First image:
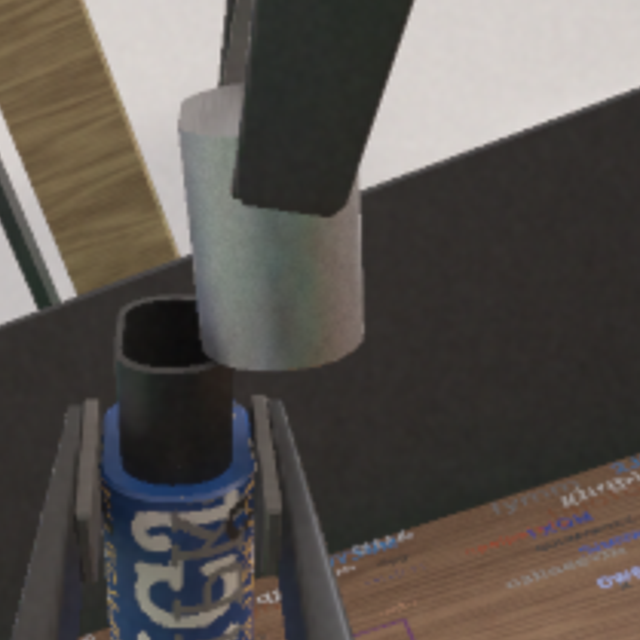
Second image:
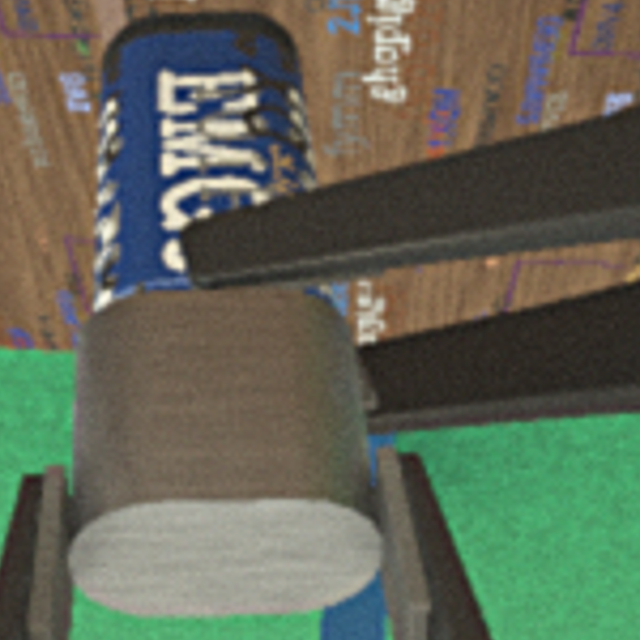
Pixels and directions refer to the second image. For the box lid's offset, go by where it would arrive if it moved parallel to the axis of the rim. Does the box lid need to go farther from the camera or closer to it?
Farther from the camera, by 15 mm.
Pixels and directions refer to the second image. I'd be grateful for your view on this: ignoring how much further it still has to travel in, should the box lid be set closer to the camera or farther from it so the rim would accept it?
farther
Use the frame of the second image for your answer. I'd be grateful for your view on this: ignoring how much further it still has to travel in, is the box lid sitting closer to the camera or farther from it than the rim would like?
closer
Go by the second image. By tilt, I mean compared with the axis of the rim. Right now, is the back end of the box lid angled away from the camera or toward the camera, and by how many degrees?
Away from the camera, 5 degrees
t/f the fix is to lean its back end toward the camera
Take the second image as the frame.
true
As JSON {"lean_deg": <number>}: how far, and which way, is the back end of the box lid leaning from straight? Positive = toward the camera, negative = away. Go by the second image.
{"lean_deg": -5}
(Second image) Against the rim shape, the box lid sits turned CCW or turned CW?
CW
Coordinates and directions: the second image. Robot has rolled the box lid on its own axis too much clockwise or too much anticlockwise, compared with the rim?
clockwise
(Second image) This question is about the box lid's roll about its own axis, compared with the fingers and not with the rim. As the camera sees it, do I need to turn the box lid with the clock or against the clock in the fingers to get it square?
against
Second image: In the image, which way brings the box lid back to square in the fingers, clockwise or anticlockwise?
anticlockwise
